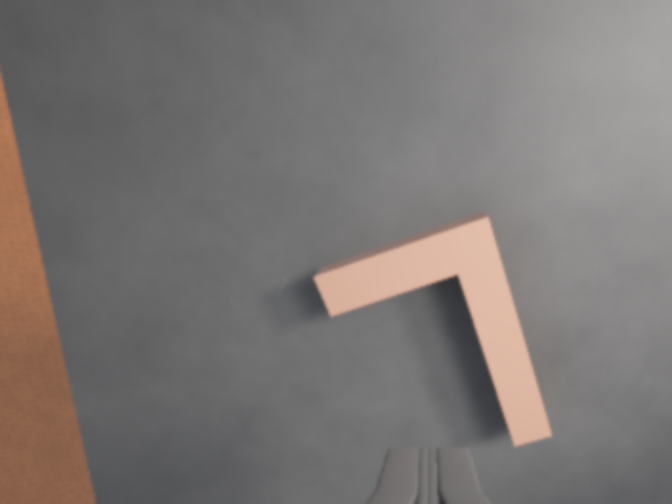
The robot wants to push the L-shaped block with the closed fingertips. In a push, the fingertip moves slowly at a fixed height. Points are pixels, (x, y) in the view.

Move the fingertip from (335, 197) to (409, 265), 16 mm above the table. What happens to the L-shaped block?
It slides along with almost no turn.
